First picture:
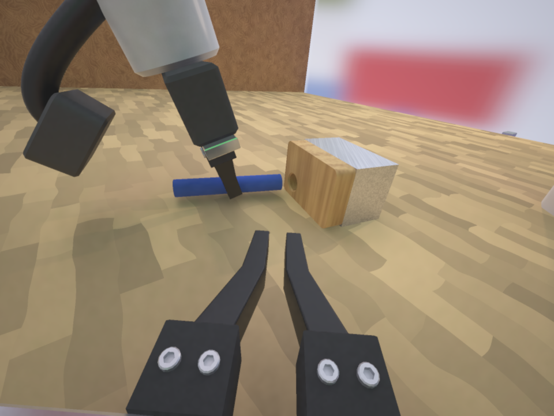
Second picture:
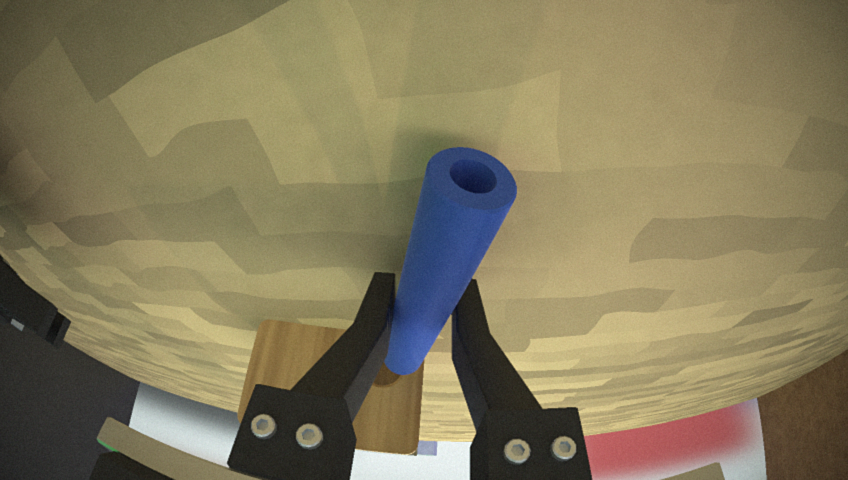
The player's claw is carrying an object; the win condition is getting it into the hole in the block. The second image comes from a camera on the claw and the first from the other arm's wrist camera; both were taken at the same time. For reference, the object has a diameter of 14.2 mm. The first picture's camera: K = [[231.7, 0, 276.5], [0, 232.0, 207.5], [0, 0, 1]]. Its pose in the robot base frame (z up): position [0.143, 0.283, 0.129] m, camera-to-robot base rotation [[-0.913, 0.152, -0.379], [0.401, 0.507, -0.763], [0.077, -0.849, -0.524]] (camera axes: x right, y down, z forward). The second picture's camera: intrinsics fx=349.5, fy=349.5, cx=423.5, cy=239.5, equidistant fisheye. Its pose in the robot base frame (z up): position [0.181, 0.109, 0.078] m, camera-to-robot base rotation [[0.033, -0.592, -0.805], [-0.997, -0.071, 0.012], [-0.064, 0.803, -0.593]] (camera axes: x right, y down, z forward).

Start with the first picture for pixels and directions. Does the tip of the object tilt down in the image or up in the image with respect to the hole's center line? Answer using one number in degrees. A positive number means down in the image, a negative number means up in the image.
3
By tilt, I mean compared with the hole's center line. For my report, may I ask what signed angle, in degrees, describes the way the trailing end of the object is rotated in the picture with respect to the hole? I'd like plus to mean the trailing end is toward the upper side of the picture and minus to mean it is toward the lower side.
+3°
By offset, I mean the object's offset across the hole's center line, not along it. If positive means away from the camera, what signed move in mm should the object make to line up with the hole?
-8 mm
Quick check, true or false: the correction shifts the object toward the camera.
True
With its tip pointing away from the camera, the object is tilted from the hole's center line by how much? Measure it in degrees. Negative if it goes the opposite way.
-7
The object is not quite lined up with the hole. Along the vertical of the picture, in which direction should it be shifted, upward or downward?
Downward
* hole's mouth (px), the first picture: [292, 182]
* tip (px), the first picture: [280, 182]
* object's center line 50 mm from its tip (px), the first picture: [222, 185]
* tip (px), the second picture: [402, 356]
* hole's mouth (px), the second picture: [383, 366]
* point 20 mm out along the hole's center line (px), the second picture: [378, 349]
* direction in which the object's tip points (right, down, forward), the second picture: [-0.17, 0.58, 0.79]
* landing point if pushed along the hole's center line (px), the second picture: [403, 362]
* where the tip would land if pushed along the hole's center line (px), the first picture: [288, 181]
